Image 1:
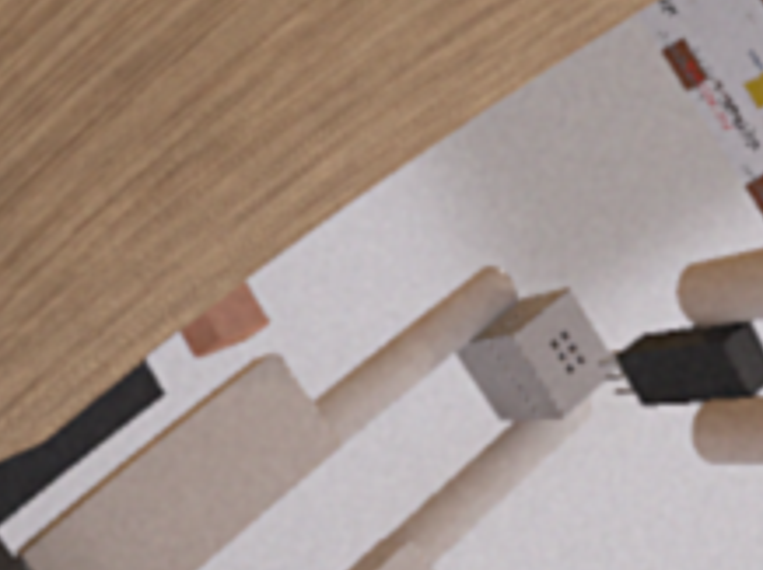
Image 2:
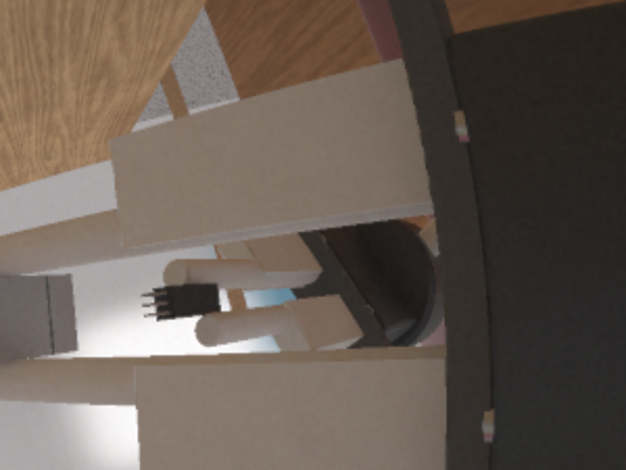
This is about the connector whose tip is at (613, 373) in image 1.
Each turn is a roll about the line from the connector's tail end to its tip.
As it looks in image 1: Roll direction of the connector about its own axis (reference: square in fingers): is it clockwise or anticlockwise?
anticlockwise

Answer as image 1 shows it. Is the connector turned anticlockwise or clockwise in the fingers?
anticlockwise
